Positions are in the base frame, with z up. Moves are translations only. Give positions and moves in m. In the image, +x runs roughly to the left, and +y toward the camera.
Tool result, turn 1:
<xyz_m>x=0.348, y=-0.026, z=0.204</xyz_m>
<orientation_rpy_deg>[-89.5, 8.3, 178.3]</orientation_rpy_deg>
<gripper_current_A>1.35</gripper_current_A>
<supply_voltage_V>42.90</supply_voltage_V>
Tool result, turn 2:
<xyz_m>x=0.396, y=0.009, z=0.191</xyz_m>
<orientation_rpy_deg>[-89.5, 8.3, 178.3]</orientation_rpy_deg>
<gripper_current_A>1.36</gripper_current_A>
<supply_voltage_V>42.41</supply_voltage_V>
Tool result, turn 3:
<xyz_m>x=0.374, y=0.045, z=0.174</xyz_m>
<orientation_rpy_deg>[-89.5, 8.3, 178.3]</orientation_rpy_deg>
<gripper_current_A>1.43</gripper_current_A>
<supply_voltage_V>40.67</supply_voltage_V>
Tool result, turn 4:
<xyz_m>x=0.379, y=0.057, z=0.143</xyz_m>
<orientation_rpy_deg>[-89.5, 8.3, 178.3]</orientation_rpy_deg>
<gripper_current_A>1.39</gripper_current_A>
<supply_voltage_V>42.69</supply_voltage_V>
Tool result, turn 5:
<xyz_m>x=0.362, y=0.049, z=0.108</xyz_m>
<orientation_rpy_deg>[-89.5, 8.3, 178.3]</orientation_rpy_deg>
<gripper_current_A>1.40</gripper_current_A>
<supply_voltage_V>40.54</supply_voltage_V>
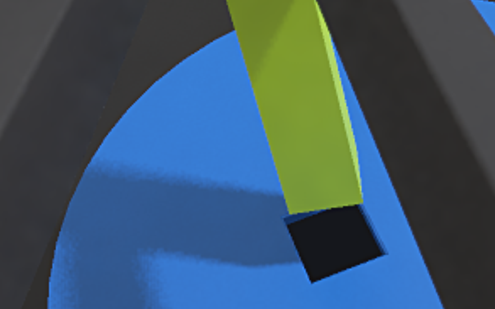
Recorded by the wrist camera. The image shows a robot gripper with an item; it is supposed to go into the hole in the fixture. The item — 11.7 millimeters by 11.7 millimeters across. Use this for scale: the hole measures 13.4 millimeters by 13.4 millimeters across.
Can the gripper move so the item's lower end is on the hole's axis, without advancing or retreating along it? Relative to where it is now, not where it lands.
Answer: x=0.000, y=0.000, z=0.000
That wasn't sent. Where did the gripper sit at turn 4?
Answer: x=0.379, y=0.057, z=0.143
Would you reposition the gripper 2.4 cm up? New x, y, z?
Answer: x=0.362, y=0.049, z=0.132
